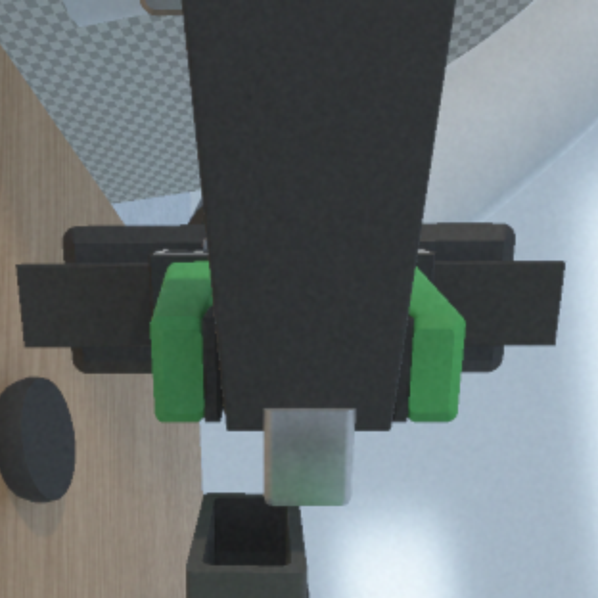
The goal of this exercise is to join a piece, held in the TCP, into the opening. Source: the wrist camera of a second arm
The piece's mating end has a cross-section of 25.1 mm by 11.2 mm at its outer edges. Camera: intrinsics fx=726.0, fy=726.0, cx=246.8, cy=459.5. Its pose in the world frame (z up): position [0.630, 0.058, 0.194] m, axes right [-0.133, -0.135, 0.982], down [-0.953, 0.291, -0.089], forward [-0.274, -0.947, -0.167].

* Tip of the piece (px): (303, 474)
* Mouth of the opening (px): (248, 527)
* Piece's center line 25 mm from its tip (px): (305, 294)
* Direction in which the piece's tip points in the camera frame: [0.01, 0.95, 0.31]
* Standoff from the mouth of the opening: 8 mm
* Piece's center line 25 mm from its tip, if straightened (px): (307, 293)
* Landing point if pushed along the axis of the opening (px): (301, 525)
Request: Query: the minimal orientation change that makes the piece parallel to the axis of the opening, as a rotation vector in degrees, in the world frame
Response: [0, 0, -1]
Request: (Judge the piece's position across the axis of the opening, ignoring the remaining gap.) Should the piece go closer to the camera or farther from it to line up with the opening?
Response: Closer
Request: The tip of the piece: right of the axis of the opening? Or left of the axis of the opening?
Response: Right
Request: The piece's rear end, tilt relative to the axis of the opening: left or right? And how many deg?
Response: 1° left
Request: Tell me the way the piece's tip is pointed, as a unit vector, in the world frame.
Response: [-0.99, -0.02, -0.13]
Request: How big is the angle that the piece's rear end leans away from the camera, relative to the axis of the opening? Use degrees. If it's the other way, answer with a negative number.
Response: -1
